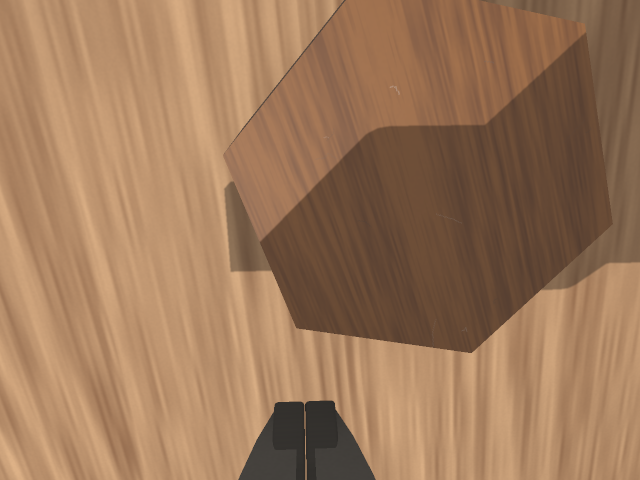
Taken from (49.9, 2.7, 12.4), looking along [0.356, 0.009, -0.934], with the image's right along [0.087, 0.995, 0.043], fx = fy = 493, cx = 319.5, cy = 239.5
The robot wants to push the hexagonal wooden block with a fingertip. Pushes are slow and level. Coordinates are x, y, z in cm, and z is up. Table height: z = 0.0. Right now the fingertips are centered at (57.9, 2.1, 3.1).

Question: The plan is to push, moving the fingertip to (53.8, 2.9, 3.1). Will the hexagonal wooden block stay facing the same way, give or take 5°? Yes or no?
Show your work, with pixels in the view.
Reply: The push goes from (304, 417) to (326, 255).
In the view, it goes mostly up.
The center of mass is at (405, 169). Projected to the push's height, it's at (419, 183).
The push's line passes left of the center of mass.
Pushing up, left of the center of mass, turns it clockwise.
Answer: No
